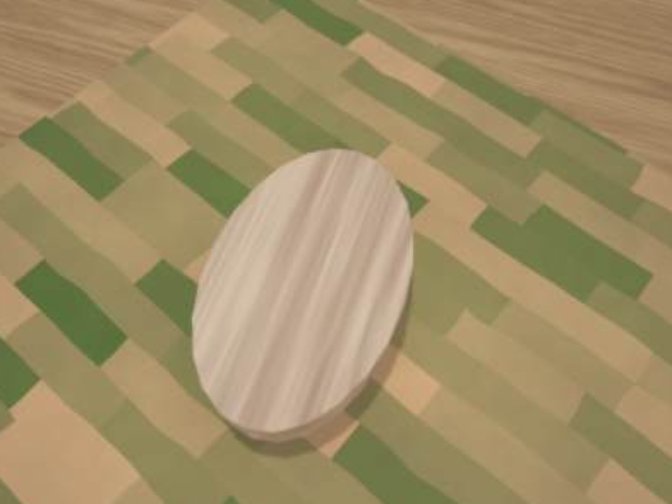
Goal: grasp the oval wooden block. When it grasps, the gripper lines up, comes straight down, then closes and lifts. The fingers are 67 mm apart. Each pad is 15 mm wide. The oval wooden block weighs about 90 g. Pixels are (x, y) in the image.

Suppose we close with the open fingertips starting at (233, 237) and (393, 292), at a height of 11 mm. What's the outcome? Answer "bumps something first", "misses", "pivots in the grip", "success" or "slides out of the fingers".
bumps something first
